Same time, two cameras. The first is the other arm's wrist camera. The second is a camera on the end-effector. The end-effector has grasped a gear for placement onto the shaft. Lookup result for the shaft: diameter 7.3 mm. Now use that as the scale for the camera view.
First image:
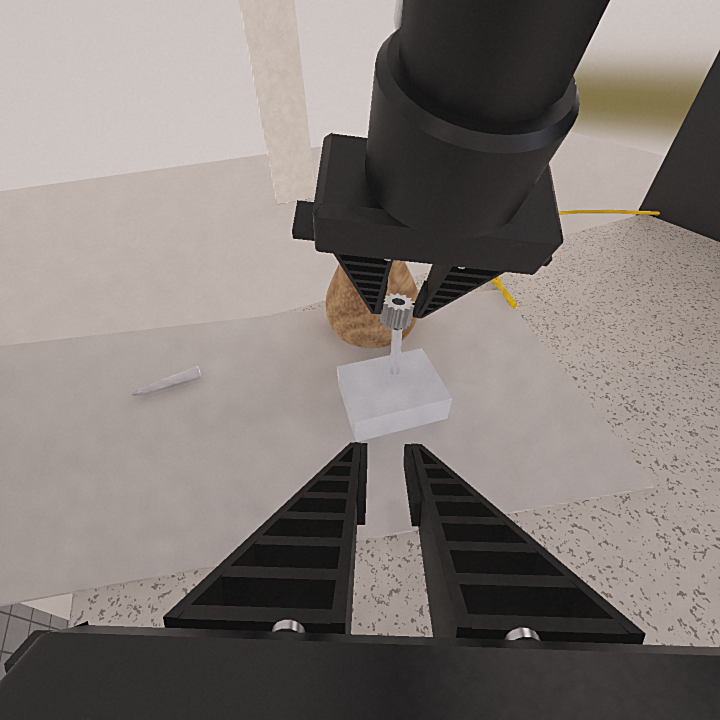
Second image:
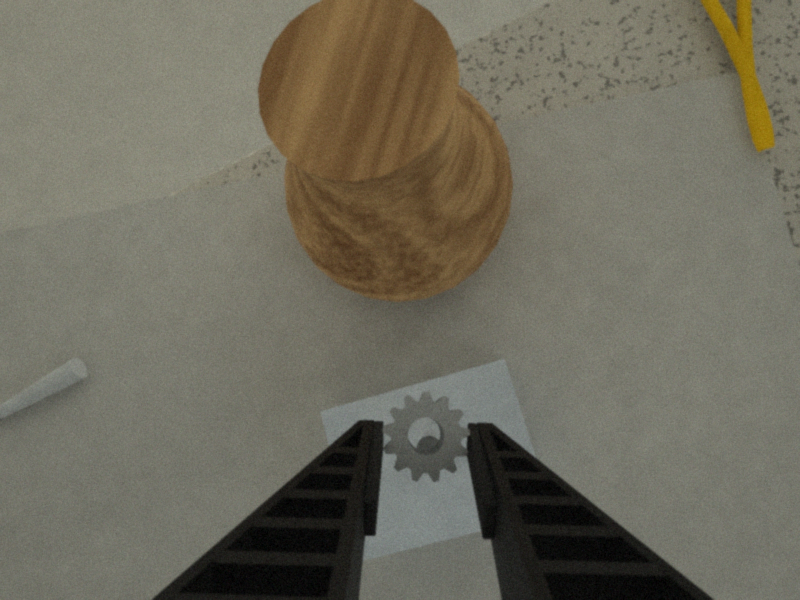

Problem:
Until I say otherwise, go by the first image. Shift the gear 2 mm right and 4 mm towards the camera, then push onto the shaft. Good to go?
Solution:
Not yet. Swing the gear's rear end 7 degrees left and 5 degrees towards the camera, pivoting on its leading end. Then make that move, and push it straight on.
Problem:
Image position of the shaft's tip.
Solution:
[397, 326]
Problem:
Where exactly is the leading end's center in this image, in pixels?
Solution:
[394, 320]
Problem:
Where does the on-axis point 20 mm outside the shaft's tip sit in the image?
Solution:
[398, 302]
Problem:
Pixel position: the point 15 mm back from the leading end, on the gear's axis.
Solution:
[398, 302]
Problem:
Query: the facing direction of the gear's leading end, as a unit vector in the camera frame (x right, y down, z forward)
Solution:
[-0.11, 0.77, 0.63]
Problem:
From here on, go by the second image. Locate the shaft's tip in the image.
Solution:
[429, 449]
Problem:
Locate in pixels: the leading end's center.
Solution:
[423, 433]
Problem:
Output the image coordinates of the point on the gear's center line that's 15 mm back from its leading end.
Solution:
[426, 436]
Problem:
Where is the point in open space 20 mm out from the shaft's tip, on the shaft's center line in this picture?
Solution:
[422, 461]
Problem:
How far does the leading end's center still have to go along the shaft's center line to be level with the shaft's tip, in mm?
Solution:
2 mm
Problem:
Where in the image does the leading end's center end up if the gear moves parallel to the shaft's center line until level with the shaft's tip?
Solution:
[424, 432]
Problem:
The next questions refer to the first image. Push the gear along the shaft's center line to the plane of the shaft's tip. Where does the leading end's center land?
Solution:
[394, 322]
